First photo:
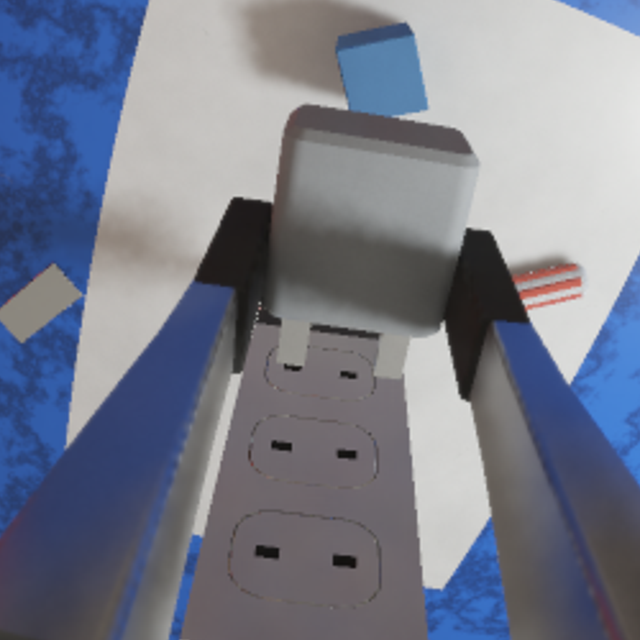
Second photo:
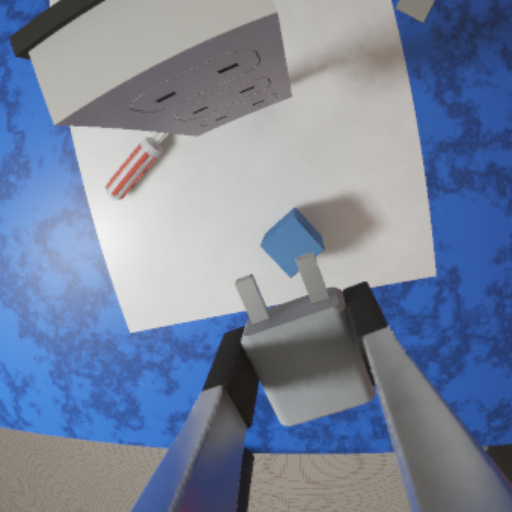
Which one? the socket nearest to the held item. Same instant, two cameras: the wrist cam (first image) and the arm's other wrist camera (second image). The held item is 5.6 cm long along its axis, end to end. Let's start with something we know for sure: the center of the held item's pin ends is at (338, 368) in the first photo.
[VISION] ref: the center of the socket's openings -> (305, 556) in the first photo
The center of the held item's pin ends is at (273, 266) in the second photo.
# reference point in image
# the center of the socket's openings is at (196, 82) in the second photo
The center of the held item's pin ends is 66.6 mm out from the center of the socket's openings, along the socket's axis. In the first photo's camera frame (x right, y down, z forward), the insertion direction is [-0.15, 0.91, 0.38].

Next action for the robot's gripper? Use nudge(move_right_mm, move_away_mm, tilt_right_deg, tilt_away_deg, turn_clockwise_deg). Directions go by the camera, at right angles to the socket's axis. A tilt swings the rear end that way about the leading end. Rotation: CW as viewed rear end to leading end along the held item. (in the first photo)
nudge(-0.1, 0.0, -1, 0, 0)
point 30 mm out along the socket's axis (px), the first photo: (318, 483)
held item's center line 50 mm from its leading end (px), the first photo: (377, 158)
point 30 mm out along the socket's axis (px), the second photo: (231, 165)
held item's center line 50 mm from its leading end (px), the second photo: (322, 386)
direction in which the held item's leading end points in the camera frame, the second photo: [-0.35, -0.87, -0.36]
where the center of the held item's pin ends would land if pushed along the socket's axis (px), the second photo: (196, 82)
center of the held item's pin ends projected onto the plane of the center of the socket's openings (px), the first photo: (306, 557)
